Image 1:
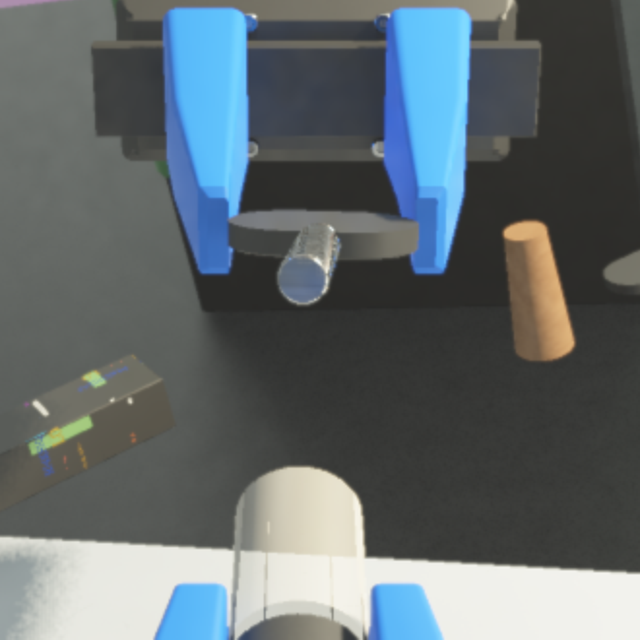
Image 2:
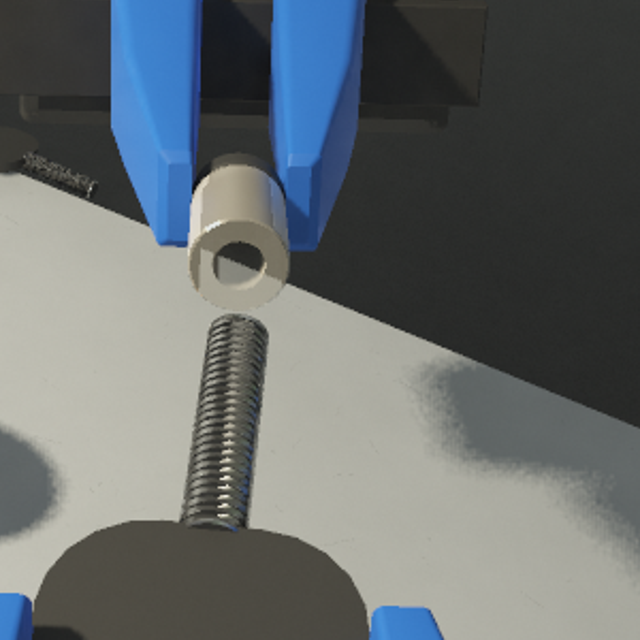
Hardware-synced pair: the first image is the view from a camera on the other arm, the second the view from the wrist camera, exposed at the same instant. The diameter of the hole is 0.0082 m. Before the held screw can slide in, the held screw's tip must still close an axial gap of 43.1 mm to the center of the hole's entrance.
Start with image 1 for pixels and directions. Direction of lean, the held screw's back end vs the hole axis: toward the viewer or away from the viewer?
away

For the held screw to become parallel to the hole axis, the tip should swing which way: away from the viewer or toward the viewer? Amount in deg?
20° away

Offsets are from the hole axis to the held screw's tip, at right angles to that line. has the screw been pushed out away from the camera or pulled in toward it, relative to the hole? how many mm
pulled in toward the camera, 9.7 mm

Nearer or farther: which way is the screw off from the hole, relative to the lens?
Nearer

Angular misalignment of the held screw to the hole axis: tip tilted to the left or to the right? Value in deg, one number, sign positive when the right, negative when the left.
-5

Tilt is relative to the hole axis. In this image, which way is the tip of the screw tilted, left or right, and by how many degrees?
Left, 5 degrees
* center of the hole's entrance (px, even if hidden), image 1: (298, 515)
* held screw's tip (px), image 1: (302, 279)
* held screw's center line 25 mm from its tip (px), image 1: (314, 251)
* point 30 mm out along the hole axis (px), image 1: (298, 380)
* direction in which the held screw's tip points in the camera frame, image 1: [-0.09, 0.12, -0.99]
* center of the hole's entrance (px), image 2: (238, 265)
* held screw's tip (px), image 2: (238, 333)
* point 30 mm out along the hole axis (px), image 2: (240, 354)
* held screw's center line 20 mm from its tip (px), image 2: (222, 456)
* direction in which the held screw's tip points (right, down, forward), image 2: [0.12, -0.65, 0.75]
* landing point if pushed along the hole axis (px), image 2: (237, 208)
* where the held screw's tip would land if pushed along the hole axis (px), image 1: (303, 454)

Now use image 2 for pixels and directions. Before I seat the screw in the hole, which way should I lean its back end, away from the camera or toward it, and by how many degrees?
Toward the camera, by 19 degrees.

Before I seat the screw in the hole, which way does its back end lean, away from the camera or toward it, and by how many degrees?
Away from the camera, by 19 degrees.
